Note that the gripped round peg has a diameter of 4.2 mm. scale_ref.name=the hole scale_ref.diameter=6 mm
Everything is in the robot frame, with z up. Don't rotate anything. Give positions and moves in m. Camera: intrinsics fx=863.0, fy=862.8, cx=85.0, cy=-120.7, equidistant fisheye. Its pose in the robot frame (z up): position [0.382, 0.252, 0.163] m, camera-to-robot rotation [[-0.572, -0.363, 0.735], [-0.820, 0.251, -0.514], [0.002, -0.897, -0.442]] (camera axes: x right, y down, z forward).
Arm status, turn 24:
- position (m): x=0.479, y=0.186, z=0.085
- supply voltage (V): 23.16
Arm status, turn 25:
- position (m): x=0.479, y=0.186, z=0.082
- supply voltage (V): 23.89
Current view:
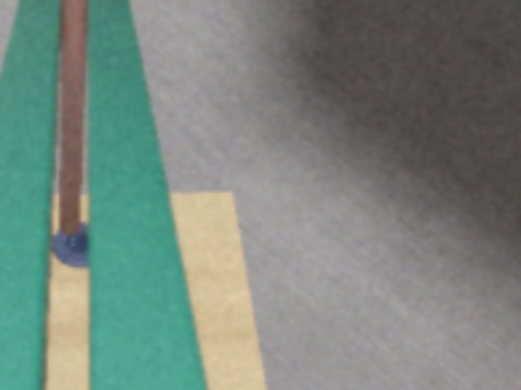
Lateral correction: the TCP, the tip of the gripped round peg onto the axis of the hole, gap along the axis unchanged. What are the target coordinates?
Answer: x=0.481, y=0.182, z=0.082
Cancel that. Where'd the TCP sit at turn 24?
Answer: x=0.479, y=0.186, z=0.085
